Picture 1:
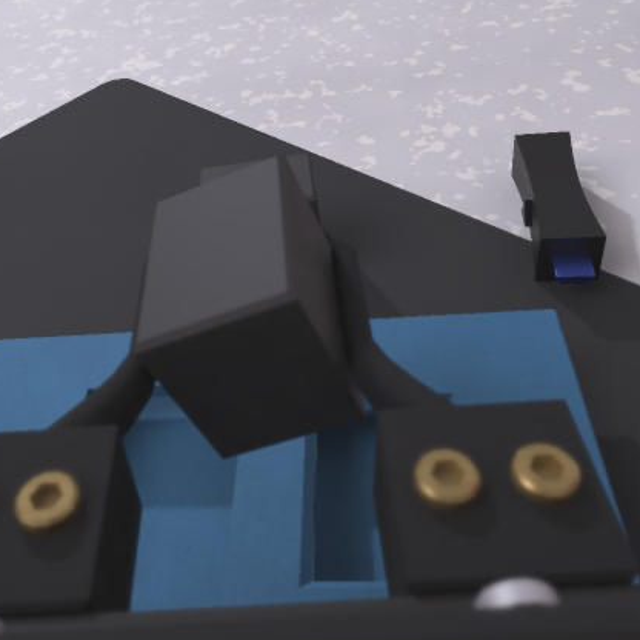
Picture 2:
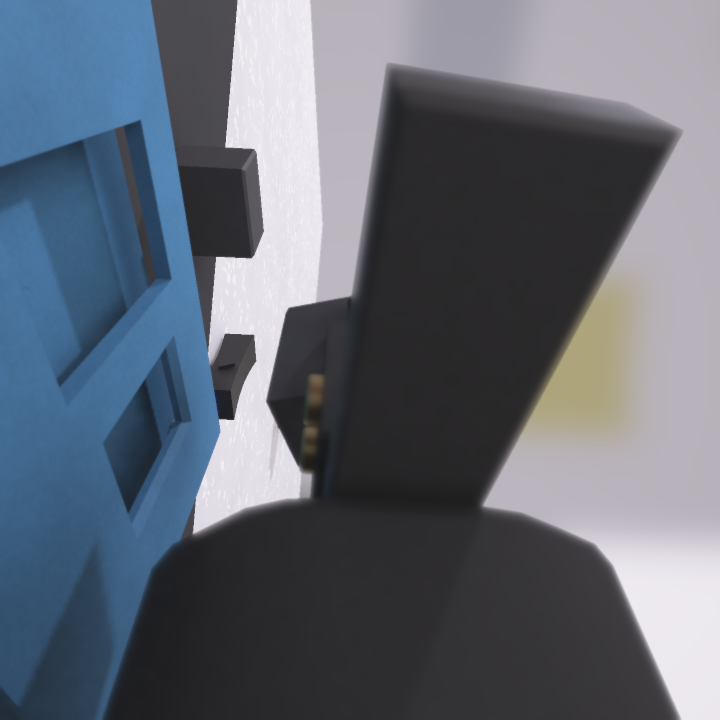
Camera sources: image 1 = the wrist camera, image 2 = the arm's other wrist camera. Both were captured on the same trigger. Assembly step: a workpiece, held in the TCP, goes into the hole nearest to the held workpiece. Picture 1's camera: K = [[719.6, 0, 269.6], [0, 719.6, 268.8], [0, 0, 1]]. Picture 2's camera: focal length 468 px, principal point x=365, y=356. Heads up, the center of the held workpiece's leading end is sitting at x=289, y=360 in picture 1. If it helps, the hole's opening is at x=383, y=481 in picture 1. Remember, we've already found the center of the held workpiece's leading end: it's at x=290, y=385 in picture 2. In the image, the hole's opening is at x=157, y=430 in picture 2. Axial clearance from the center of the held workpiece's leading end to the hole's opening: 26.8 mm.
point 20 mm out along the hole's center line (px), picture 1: x=376, y=400
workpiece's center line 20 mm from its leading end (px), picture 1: x=223, y=255
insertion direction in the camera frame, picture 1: [0.15, 0.74, 0.66]
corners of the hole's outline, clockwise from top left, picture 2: x=172, y=345, x=188, y=421, x=138, y=527, x=109, y=443
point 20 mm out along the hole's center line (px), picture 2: x=257, y=433
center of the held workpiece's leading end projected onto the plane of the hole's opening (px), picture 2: x=149, y=380
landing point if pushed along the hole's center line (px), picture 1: x=312, y=471
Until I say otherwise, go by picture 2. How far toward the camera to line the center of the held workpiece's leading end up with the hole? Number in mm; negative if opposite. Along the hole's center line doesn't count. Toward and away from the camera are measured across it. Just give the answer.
-5.7
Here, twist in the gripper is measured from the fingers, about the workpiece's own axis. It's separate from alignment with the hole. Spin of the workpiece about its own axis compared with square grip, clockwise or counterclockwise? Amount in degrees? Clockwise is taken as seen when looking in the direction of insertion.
0°
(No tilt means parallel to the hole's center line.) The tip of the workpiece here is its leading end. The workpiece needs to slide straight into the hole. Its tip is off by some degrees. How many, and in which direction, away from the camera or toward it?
11 degrees, away from the camera.
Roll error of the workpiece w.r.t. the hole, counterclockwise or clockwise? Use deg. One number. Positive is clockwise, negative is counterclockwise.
-6
